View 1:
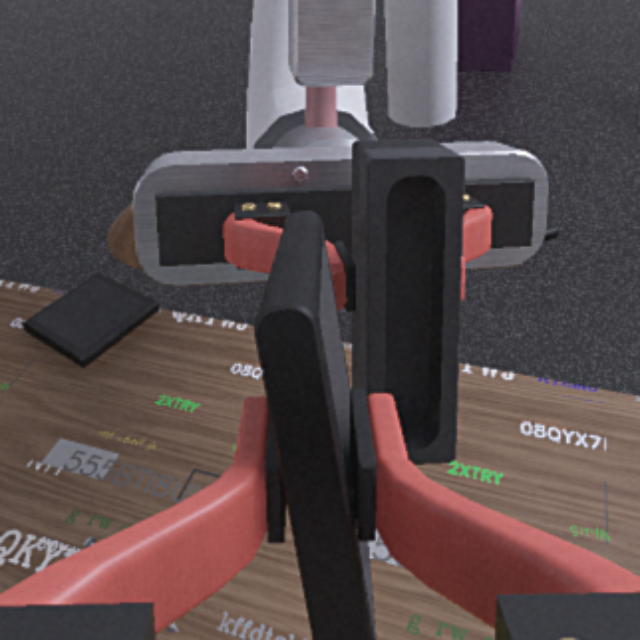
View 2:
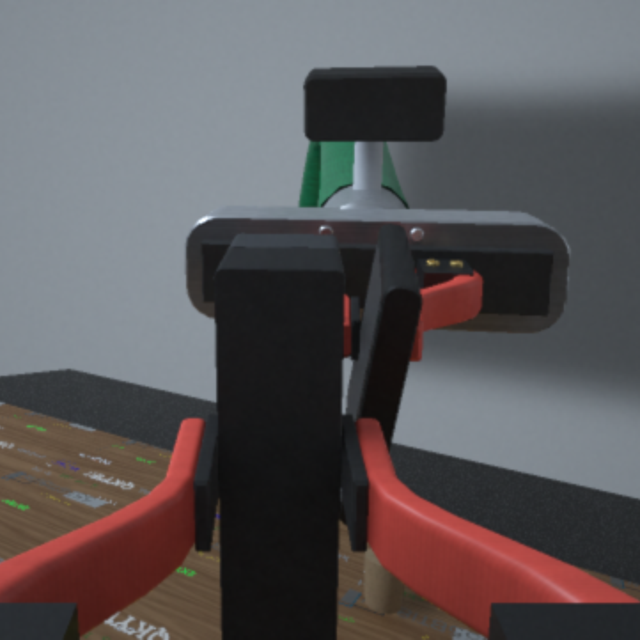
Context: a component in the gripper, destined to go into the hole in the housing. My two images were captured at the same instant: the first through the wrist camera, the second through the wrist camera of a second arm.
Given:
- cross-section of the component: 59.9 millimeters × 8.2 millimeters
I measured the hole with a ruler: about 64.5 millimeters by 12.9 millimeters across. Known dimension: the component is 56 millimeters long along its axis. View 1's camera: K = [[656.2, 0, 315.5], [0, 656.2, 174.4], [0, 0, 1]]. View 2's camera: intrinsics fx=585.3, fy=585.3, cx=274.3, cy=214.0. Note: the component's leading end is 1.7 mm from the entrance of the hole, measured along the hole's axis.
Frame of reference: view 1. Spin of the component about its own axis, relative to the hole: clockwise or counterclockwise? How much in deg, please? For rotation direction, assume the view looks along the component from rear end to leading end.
9 deg counterclockwise
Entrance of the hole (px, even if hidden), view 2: [285, 399]
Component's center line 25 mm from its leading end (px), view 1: [322, 401]
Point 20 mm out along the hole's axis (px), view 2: [288, 359]
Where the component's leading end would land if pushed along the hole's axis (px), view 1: [323, 340]
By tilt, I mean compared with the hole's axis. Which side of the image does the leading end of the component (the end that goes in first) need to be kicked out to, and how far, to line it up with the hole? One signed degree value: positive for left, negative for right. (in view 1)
5°
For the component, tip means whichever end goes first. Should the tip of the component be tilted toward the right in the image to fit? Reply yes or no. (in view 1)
no
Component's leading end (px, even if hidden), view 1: [324, 343]
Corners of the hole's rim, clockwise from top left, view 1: [386, 177], [446, 175], [439, 448], [384, 451]
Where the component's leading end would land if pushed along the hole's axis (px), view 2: [379, 419]
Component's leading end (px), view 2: [378, 415]
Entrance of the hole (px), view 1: [414, 318]
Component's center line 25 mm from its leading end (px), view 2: [377, 362]
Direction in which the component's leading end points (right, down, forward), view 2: [-0.16, 0.22, -0.96]
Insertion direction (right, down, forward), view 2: [-0.06, 0.19, -0.98]
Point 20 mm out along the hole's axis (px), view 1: [437, 361]
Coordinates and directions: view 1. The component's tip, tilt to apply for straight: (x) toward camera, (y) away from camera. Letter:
x
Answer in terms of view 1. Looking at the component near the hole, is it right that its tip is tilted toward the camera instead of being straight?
No
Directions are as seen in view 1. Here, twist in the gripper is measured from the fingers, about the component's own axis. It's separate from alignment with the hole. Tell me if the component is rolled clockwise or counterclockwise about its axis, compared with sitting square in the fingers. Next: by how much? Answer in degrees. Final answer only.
9 deg counterclockwise
